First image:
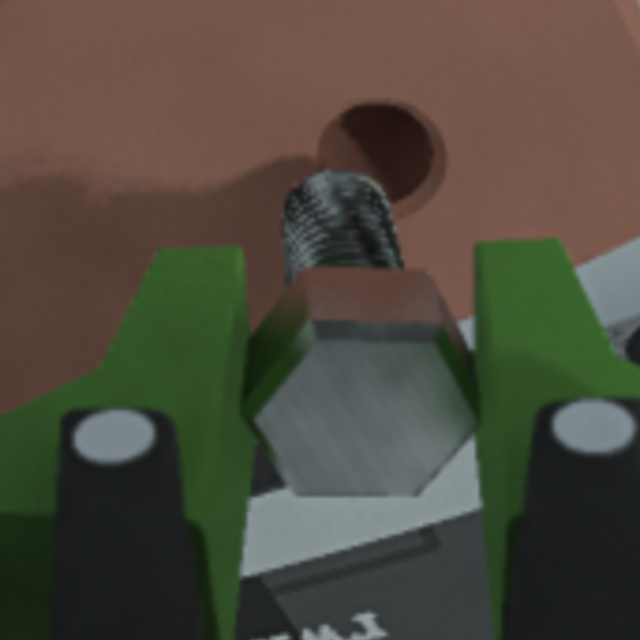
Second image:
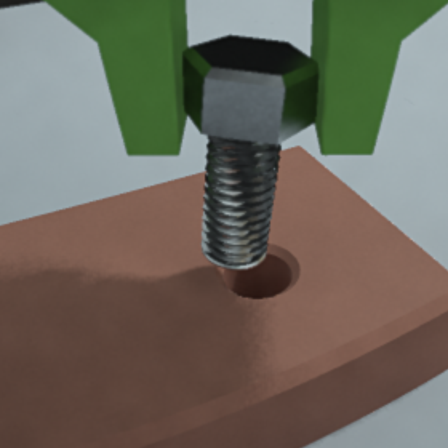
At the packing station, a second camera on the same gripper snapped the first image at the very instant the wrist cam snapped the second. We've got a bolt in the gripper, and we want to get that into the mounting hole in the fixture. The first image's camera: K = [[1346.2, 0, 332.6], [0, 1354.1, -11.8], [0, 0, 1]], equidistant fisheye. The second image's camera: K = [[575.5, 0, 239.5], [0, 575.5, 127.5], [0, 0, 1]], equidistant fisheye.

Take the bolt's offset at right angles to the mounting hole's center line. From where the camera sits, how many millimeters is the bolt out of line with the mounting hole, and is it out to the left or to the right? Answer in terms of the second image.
4 mm, to the left
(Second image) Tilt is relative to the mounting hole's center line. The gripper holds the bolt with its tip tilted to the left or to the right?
The tip is tilted to the left.
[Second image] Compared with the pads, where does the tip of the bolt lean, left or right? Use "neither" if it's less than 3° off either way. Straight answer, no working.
left
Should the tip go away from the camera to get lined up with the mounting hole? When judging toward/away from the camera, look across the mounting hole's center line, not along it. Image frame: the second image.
yes
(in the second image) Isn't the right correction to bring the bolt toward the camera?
No
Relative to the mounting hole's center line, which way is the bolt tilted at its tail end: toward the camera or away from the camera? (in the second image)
away
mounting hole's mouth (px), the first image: (375, 161)
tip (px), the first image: (335, 214)
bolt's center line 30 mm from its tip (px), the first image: (366, 419)
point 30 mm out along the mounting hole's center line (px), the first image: (376, 360)
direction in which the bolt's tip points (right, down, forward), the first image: [-0.07, -0.33, 0.94]
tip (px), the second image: (233, 250)
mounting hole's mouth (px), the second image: (257, 269)
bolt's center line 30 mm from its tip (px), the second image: (252, 56)
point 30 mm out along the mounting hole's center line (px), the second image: (258, 93)
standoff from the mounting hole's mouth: 6 mm
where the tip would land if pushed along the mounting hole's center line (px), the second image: (234, 278)
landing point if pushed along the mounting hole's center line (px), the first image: (337, 183)
